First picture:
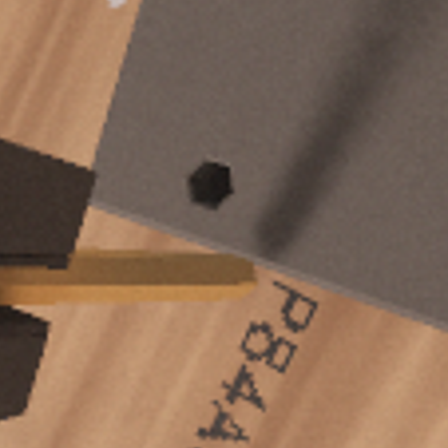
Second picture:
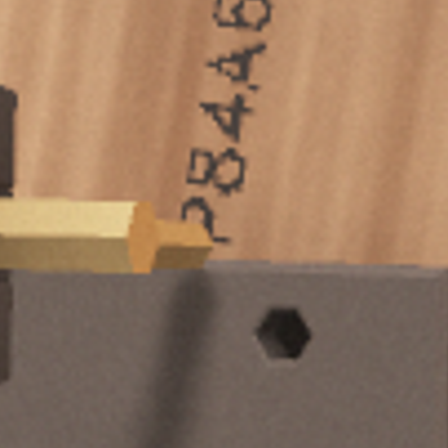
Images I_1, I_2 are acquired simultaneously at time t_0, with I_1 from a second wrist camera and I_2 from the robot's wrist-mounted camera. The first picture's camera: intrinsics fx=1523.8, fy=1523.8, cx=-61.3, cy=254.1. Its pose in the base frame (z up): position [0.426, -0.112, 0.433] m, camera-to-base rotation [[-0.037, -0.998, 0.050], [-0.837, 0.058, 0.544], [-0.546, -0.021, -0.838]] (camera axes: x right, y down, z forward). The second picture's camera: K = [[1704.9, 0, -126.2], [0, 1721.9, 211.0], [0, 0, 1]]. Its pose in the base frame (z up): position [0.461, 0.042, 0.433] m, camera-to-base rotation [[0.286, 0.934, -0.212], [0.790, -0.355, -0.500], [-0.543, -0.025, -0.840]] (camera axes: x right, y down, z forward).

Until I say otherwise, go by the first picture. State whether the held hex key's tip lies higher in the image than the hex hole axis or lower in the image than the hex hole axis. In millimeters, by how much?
lower, 12 mm
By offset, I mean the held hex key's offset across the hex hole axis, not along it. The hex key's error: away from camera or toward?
Toward the camera.
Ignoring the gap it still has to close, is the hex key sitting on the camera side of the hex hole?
Yes
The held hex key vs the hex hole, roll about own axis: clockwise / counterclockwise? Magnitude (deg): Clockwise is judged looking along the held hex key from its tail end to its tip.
0°
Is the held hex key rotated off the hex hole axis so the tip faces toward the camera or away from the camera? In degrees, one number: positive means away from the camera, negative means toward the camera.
-1
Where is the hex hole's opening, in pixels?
[210, 183]
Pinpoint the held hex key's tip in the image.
[237, 276]
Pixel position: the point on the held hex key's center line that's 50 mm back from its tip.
[56, 275]
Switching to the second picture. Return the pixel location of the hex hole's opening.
[281, 336]
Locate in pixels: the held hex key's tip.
[190, 246]
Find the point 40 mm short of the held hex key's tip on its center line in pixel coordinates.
[41, 239]
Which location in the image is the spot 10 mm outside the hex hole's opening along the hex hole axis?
[252, 339]
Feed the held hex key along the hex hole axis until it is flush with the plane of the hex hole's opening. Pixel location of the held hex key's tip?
[205, 246]
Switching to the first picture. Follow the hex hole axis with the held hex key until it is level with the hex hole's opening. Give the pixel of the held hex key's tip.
[251, 277]
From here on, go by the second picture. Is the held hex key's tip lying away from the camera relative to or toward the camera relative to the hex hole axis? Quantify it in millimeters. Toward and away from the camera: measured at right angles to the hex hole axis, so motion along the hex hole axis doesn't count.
away, 9 mm
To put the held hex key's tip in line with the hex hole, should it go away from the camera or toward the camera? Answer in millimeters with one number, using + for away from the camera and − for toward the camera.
-9
